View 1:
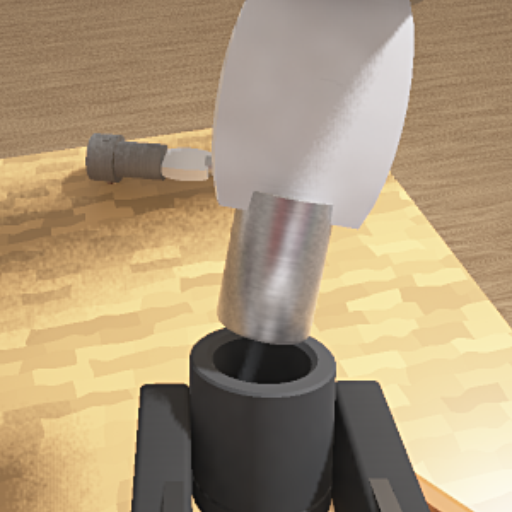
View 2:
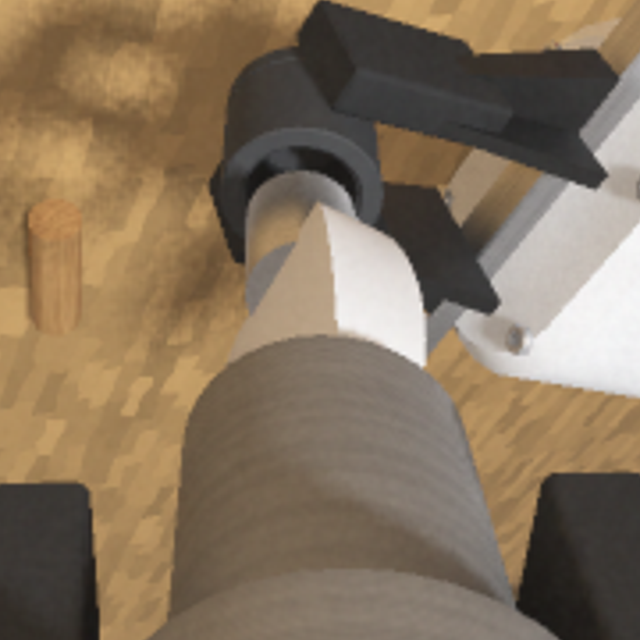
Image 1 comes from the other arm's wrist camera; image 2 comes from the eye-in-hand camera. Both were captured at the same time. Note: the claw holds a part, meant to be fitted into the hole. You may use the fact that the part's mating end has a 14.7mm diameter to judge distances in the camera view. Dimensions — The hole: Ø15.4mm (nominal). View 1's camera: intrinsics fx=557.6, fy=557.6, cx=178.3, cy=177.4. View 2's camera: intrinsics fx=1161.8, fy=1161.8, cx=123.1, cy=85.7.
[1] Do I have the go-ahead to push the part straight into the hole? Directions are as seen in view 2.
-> No. Swing the part's back end 2° left and 11° away from the camera, pivoting on its tip. Then slide it straight in.
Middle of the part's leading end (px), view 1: [261, 324]
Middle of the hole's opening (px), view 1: [261, 354]
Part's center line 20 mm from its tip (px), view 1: [286, 199]
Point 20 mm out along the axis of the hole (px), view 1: [263, 230]
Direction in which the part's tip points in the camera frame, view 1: [-0.17, 0.98, 0.12]
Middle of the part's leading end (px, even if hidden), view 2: [300, 218]
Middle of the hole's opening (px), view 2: [300, 197]
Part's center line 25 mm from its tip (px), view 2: [309, 313]
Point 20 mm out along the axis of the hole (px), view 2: [301, 291]
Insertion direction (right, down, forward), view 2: [0.12, -0.50, 0.86]
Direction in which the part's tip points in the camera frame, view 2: [0.10, -0.33, 0.94]
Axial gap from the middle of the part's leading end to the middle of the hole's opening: 4.9 mm
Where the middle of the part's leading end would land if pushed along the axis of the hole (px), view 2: [300, 197]
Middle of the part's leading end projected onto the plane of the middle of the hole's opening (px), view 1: [261, 354]
